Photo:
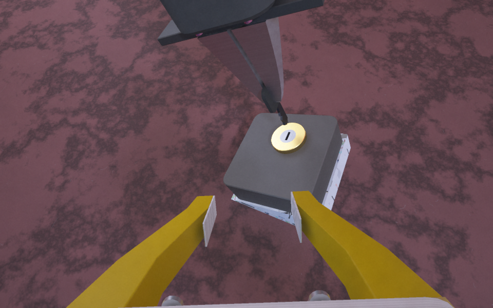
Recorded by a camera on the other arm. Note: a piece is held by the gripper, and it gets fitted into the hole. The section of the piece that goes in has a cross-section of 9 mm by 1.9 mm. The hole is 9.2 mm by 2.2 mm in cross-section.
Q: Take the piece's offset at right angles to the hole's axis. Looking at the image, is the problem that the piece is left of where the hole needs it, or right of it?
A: It's right of it.

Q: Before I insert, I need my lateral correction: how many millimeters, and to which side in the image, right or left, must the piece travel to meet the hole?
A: 3.8 mm, left

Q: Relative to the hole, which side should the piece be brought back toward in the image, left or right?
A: Left

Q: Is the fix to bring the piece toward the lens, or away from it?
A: Toward the lens, 4.0 mm.

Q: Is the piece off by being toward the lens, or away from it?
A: Away from the lens, 4.0 mm.

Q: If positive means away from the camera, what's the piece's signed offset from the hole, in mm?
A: +4.0 mm
